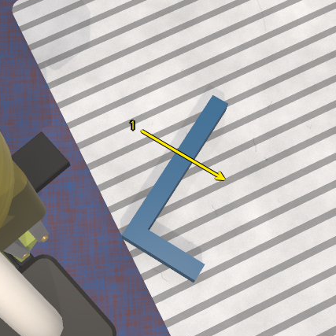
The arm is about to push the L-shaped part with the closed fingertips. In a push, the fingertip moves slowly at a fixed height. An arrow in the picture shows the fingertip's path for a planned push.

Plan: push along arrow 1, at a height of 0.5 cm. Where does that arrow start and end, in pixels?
From [142, 131] to [223, 178]

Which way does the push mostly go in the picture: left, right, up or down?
right

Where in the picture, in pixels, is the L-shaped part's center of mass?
[174, 193]

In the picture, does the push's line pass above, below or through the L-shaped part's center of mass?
Above it

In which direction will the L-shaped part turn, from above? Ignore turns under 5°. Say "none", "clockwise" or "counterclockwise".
clockwise
